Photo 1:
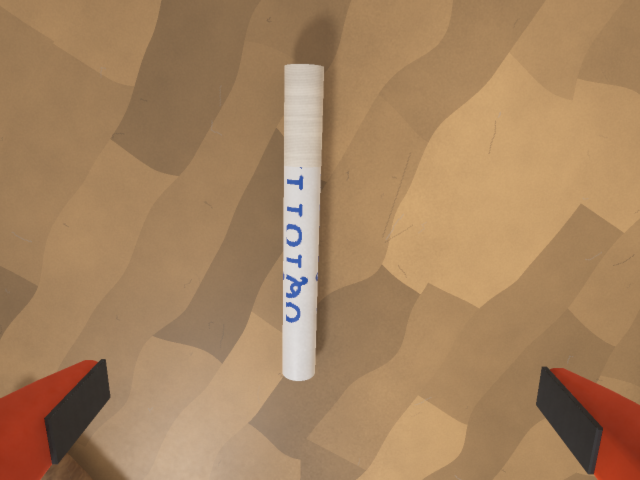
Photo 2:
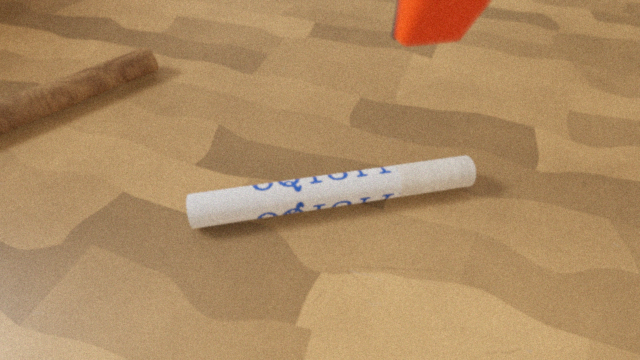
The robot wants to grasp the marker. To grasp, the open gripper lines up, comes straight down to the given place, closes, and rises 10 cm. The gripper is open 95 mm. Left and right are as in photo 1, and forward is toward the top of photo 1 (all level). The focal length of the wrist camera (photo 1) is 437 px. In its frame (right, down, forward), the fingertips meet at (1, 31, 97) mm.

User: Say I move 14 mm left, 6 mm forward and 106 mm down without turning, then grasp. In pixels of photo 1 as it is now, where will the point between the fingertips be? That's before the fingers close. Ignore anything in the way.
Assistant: (292, 235)

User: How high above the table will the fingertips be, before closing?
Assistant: 7 mm

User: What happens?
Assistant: It's held firmly, and lifts cleanly.
